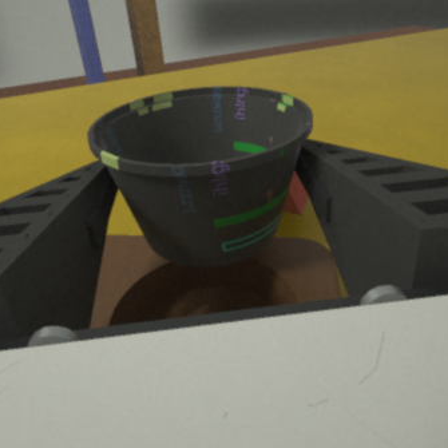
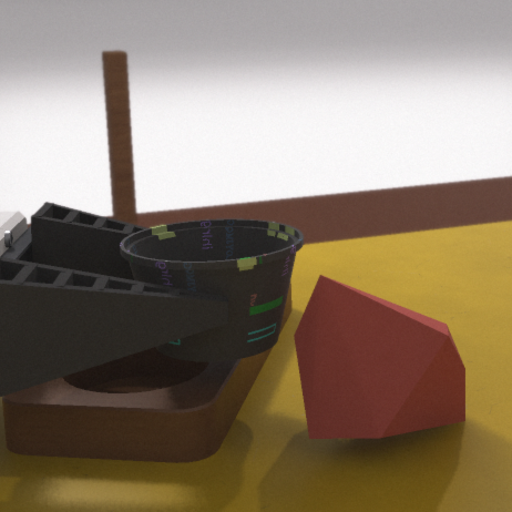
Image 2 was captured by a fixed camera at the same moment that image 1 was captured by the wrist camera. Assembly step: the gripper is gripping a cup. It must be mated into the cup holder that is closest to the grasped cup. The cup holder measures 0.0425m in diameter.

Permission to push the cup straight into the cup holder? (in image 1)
Not yet. Shift the cup 4 mm left and 24 mm toward the camera. Then push it straight in.
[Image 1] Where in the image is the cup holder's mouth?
(204, 313)
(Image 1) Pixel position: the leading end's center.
(212, 222)
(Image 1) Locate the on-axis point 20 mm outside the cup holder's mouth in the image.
(195, 241)
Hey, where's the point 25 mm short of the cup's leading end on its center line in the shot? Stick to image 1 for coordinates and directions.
(202, 135)
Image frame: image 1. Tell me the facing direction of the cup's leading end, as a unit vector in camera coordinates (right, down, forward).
[0.07, 0.88, 0.47]
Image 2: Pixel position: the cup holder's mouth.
(135, 364)
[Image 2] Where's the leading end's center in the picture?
(217, 339)
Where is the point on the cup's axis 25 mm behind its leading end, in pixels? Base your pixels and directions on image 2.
(212, 254)
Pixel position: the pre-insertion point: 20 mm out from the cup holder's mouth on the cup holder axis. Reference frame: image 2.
(131, 298)
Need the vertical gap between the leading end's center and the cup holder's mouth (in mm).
8 mm
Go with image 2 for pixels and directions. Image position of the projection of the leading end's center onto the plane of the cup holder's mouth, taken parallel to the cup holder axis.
(218, 365)
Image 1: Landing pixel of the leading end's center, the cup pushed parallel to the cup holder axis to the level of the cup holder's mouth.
(214, 246)
